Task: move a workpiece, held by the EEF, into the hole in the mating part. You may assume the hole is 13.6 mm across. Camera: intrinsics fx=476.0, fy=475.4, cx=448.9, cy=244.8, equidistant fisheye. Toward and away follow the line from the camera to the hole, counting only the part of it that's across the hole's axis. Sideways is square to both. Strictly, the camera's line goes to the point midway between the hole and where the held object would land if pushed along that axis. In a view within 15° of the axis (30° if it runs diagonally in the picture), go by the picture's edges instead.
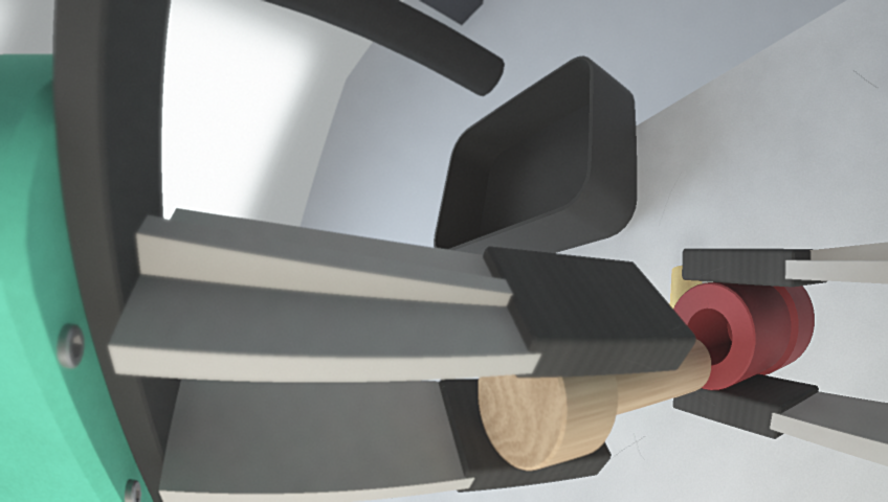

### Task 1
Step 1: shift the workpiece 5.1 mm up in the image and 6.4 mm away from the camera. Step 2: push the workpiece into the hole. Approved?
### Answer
No. That move goes the wrong way. Swing the workpiece's back end 3 degrees away from the camera, pivoting on its tip. Move the workpiece 5.1 mm up in the image and 6.4 mm towards the camera. Then slide it straight in.
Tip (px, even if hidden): (690,363)
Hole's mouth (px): (708,337)
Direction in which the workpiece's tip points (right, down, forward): [0.88, 0.05, 0.48]
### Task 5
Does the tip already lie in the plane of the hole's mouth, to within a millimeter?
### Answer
Yes
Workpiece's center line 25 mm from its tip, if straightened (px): (622,383)
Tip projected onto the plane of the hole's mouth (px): (692,363)
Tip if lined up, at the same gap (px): (706,337)
